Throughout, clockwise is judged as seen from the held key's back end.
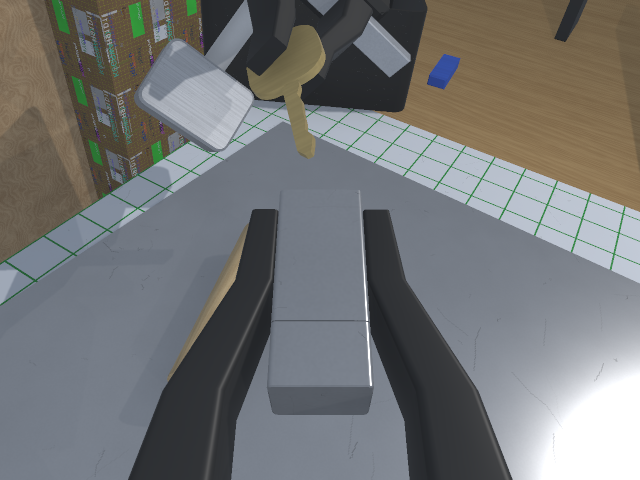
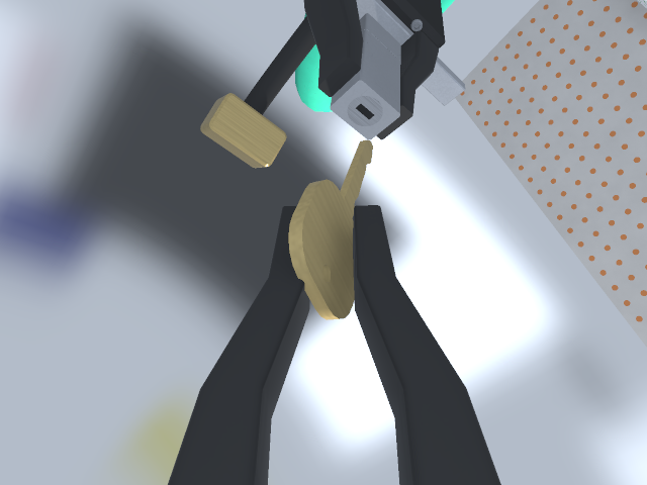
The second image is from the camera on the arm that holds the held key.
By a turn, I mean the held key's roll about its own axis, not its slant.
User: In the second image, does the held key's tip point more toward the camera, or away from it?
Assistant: Away
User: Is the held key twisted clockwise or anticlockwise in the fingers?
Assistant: Anticlockwise
